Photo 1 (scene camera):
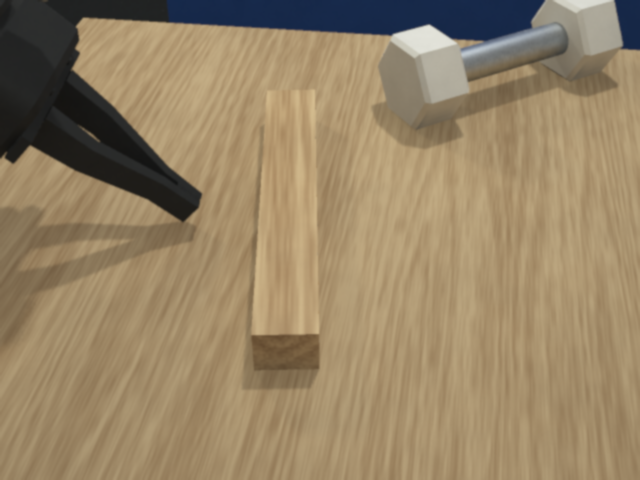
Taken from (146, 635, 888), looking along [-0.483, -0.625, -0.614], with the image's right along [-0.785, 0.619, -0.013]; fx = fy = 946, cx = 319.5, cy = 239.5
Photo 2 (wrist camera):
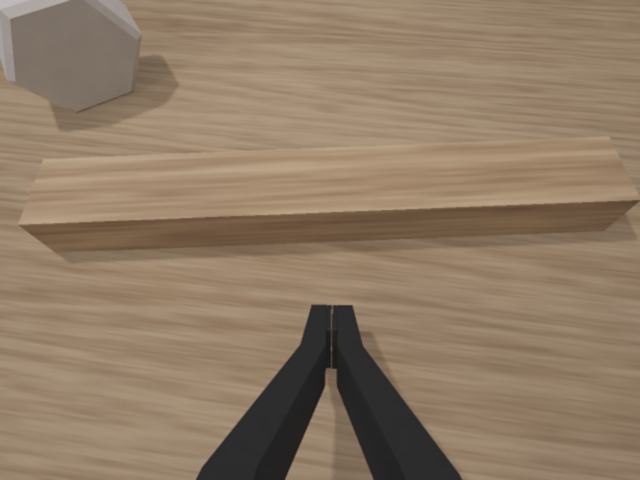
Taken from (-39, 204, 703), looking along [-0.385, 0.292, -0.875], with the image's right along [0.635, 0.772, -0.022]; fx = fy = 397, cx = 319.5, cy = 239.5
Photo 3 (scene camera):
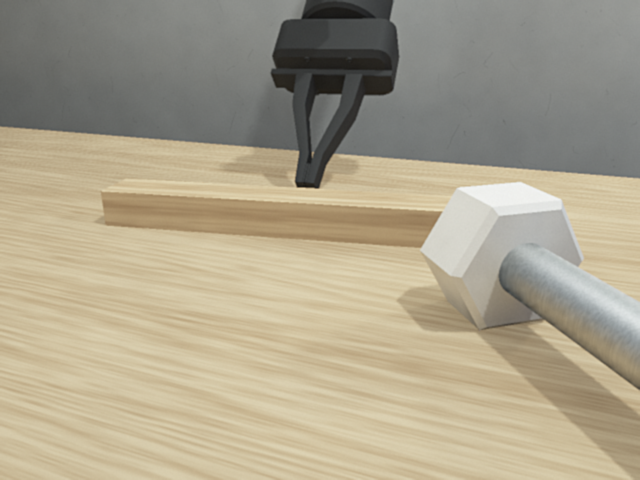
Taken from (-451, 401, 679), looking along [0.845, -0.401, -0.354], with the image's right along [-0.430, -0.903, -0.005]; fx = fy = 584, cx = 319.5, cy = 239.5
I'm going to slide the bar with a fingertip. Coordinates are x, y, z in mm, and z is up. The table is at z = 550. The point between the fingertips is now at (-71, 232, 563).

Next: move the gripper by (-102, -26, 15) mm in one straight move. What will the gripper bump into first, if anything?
The bar
